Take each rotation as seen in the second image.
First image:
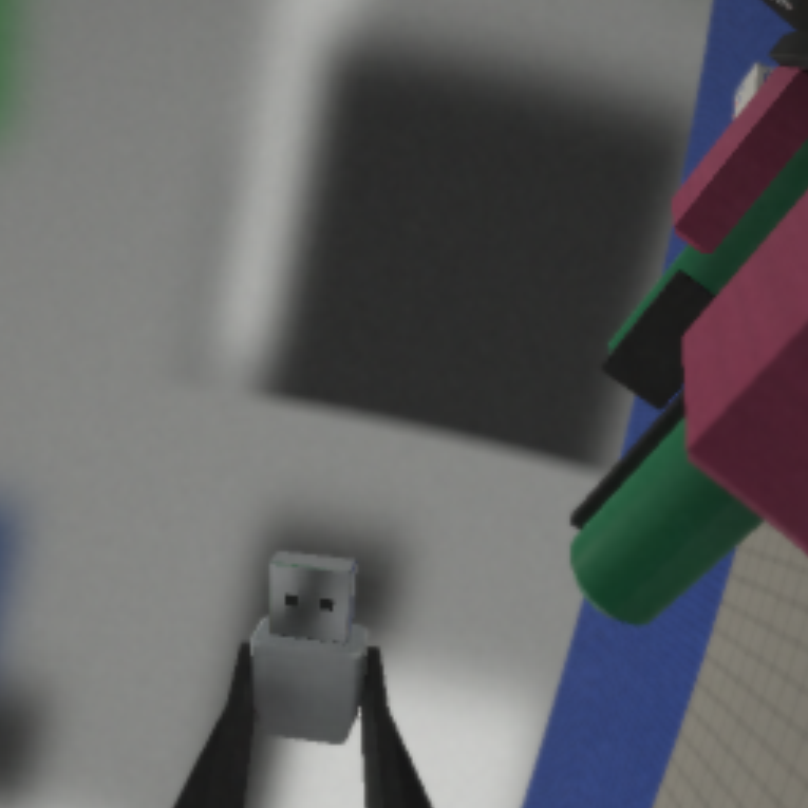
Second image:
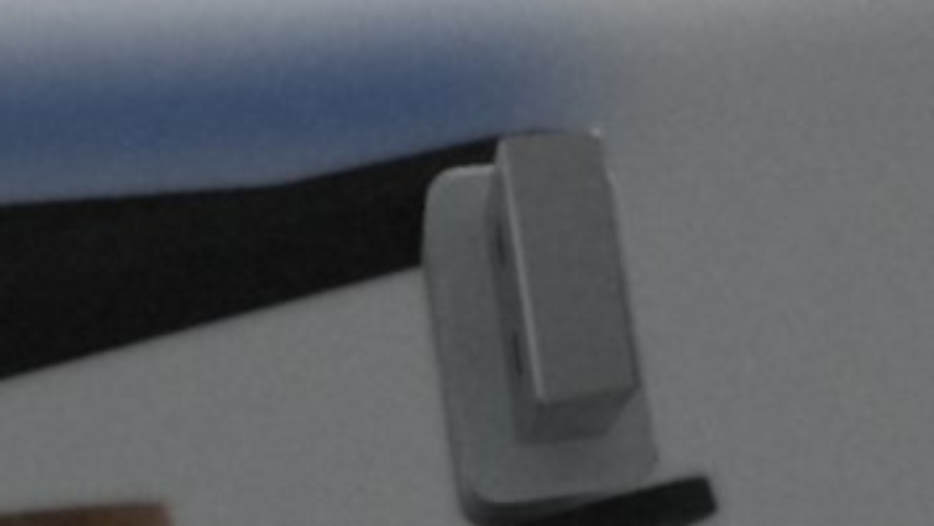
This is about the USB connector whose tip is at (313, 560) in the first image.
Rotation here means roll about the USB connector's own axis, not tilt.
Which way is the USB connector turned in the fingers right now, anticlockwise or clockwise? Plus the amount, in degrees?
Clockwise, 10°
